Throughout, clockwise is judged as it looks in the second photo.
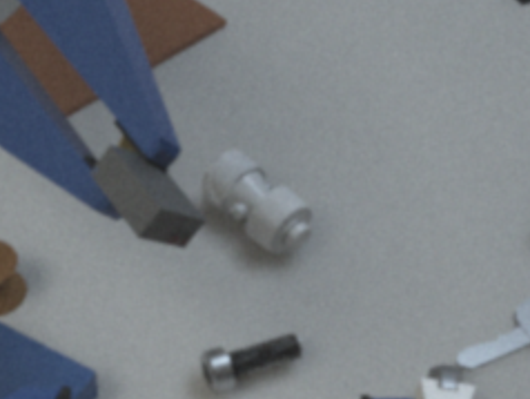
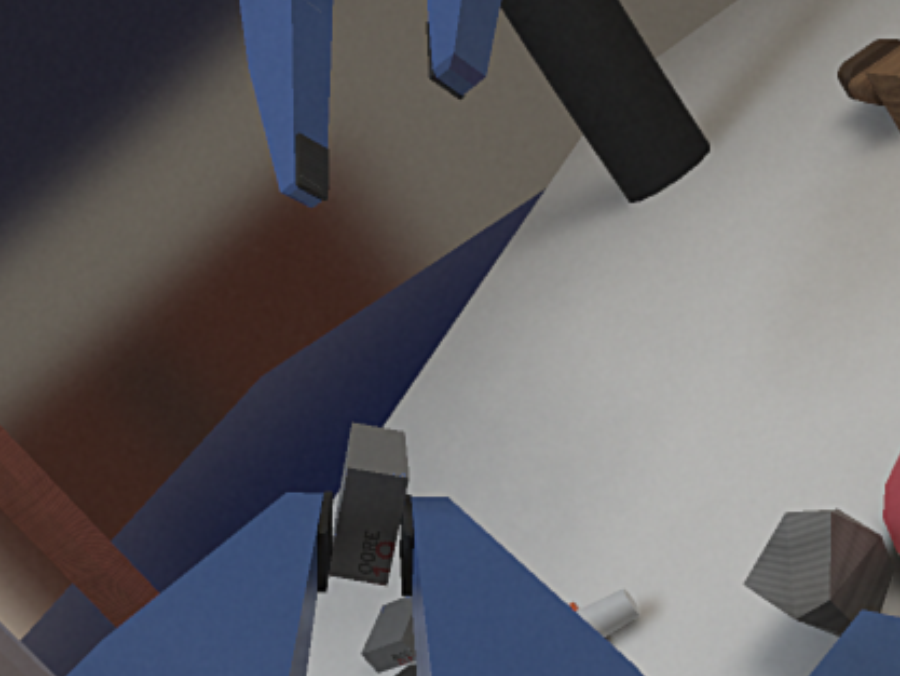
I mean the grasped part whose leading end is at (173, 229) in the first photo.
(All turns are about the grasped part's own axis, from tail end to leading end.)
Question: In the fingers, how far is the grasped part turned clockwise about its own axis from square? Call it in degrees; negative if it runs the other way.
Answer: 9
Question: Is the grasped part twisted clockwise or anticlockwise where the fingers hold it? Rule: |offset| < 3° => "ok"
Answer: Clockwise
